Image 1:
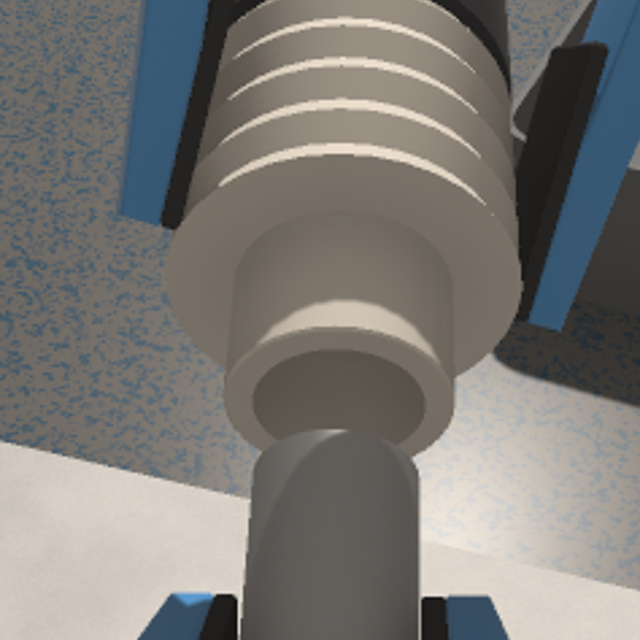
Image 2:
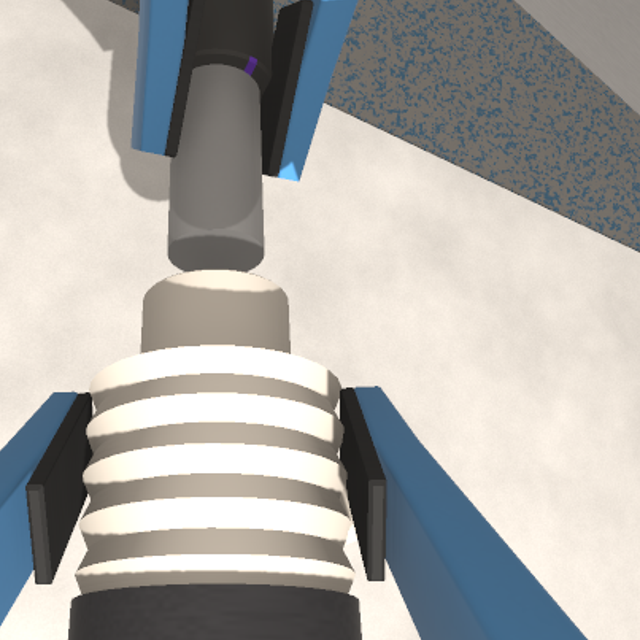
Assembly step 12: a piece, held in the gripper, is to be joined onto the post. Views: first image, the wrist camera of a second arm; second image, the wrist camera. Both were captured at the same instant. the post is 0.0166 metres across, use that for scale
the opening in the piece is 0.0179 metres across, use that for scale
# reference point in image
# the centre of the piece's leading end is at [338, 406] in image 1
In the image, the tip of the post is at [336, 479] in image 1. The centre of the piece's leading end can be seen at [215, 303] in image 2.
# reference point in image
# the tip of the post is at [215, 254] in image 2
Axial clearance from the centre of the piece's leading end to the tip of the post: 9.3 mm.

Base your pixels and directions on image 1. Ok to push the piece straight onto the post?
Yes. It's lined up and straight, so slide it straight on.
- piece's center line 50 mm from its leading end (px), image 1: [350, 91]
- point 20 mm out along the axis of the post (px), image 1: [341, 328]
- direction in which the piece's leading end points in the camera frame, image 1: [-0.03, 0.82, -0.57]
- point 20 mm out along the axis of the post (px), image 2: [215, 363]
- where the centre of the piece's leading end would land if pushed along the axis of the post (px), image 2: [215, 254]
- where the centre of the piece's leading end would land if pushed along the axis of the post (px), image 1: [336, 479]

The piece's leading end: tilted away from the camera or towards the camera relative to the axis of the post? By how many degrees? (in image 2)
0°

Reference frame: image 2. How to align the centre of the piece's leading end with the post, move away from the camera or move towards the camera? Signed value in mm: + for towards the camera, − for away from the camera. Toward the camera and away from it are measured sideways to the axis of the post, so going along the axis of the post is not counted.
0

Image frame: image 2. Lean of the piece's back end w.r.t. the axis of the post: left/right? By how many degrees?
0°
